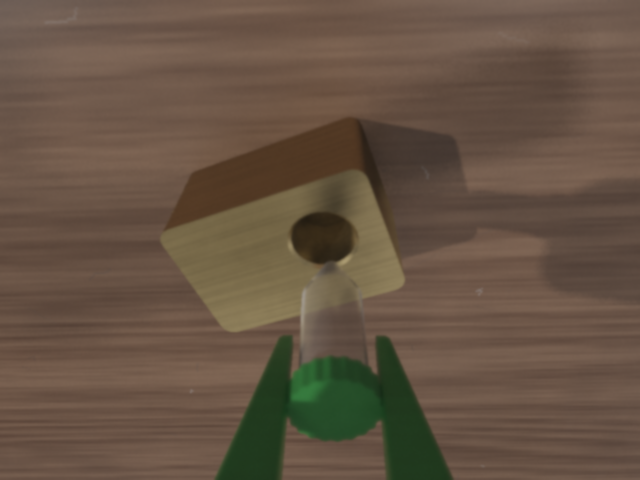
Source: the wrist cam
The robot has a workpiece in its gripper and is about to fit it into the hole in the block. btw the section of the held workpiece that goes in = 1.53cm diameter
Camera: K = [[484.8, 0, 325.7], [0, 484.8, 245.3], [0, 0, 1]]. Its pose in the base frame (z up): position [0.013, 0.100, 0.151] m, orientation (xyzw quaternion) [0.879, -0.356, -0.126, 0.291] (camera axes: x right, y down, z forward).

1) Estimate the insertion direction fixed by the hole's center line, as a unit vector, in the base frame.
[0.00, 0.00, -1.00]
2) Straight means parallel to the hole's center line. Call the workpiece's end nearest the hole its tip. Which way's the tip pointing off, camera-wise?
Away from the camera.
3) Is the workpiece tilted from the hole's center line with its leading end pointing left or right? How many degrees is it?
1° left
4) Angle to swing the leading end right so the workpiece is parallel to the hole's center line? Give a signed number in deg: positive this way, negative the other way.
1
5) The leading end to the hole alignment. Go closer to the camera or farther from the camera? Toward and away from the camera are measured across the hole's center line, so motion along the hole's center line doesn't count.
Closer
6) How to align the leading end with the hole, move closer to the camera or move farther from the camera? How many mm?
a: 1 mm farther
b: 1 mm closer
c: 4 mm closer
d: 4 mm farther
b
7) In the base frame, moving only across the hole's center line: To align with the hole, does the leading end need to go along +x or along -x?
-x
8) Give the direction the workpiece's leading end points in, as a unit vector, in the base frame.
[-0.06, -0.03, -1.00]
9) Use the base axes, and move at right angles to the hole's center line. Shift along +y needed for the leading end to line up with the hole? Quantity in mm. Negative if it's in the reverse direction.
3
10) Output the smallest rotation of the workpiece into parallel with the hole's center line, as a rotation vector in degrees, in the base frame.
[2, -3, 0]
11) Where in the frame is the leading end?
[331, 266]
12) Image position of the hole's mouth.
[323, 241]
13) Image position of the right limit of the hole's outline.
[355, 242]
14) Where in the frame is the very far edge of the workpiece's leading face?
[331, 272]
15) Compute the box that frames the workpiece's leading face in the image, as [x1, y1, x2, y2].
[324, 261, 338, 272]
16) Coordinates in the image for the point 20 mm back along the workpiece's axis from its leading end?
[332, 314]
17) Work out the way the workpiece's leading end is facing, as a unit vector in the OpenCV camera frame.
[0.00, -0.55, 0.83]
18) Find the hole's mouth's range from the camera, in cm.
14.3 cm
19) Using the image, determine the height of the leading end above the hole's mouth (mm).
10
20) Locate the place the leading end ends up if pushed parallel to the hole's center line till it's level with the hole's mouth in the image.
[331, 245]
